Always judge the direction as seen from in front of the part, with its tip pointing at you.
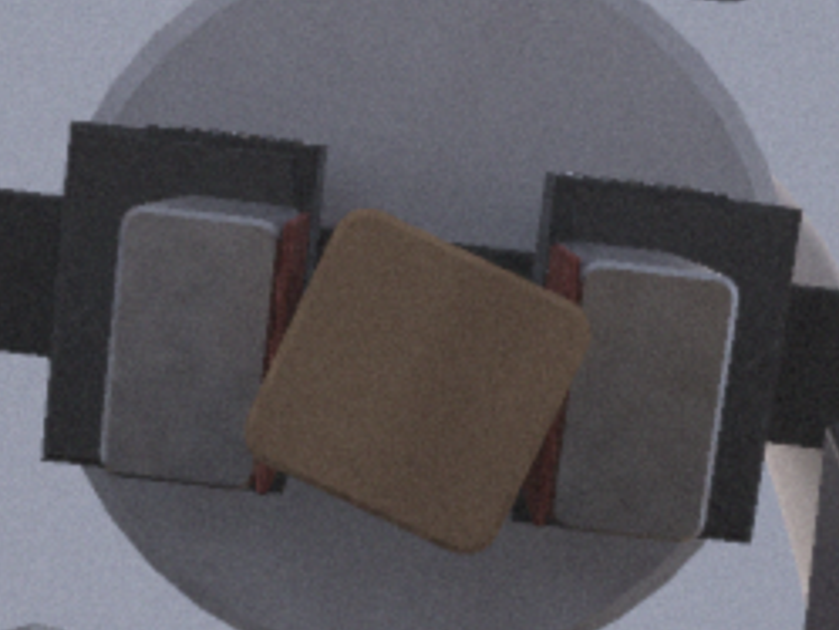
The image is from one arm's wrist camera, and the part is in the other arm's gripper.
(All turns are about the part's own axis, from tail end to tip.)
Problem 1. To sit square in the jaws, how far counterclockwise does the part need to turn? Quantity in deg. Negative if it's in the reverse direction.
19
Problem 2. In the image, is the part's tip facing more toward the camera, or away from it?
Toward
